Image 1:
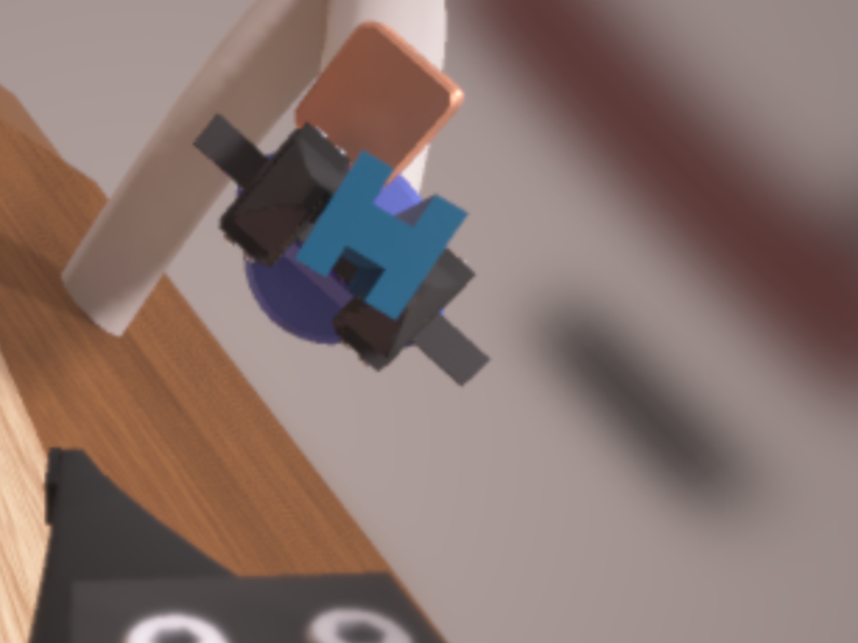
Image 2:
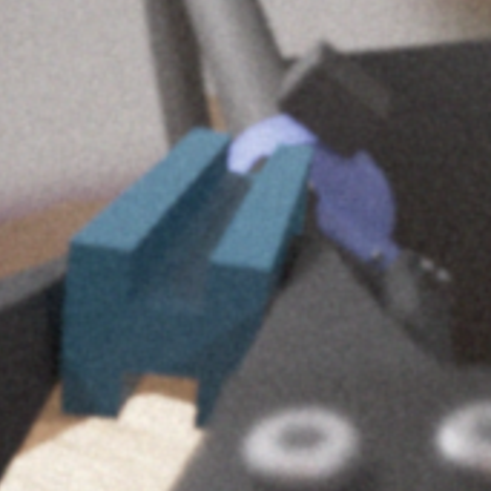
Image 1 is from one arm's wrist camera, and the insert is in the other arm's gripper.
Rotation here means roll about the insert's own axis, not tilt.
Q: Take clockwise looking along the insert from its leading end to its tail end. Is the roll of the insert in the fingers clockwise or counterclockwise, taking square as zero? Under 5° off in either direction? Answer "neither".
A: counterclockwise
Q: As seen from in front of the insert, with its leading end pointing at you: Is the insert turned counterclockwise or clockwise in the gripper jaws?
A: counterclockwise
